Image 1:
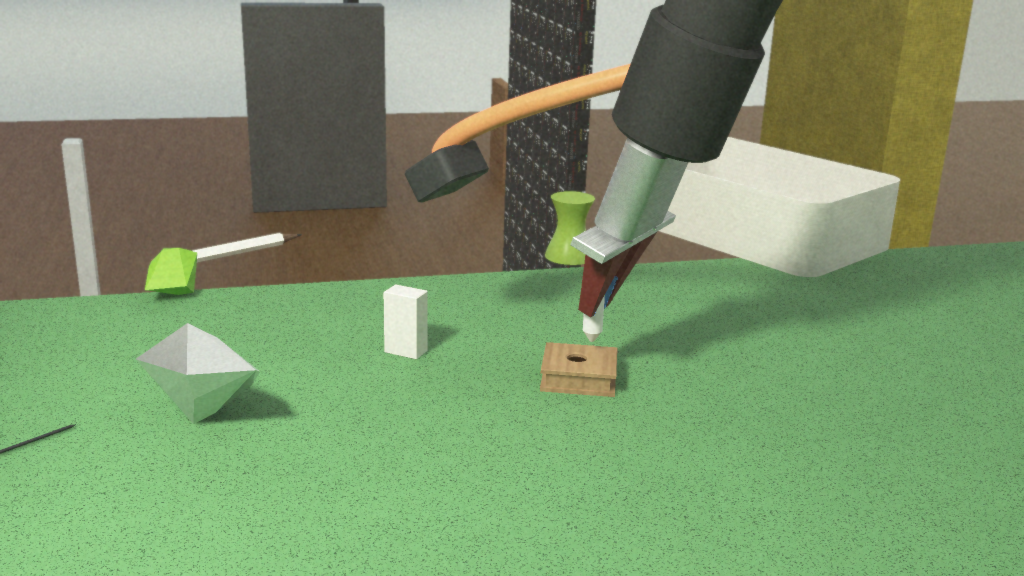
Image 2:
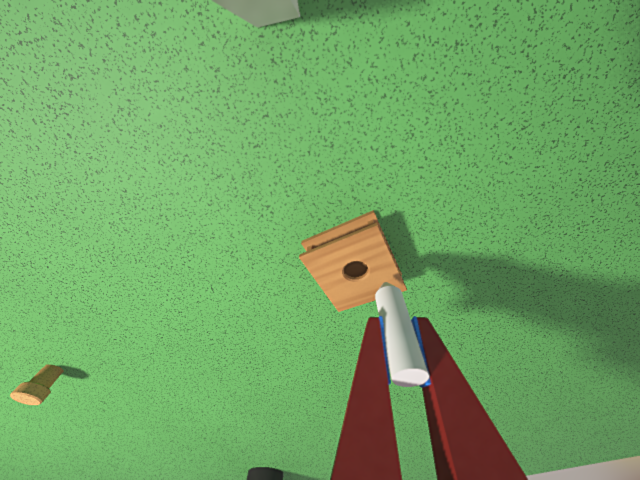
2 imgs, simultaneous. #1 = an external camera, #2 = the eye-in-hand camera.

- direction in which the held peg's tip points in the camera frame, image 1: [-0.03, 0.93, 0.36]
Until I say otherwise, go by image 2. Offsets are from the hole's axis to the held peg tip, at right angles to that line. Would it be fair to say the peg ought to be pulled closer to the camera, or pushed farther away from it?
pulled
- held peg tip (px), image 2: [385, 284]
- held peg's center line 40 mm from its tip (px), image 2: [404, 357]
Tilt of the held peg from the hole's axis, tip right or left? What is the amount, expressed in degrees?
0°
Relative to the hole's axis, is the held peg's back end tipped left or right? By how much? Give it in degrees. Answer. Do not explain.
0°
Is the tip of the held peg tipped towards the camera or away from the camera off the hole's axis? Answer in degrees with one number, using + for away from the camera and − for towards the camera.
0
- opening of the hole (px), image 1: [577, 357]
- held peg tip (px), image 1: [591, 340]
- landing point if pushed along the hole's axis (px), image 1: [591, 350]
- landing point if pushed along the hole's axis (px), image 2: [383, 275]
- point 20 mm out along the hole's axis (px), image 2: [359, 299]
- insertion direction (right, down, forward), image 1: [-0.03, 0.93, 0.36]
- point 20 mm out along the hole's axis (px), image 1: [578, 329]
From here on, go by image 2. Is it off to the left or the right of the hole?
right
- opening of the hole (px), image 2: [356, 271]
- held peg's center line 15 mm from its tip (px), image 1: [593, 320]
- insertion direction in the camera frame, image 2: [0.02, -0.57, 0.82]
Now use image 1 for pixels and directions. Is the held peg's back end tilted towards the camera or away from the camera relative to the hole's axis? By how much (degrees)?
0°
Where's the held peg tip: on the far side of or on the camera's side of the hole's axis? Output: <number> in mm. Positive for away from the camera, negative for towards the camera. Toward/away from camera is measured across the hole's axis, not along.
12.1
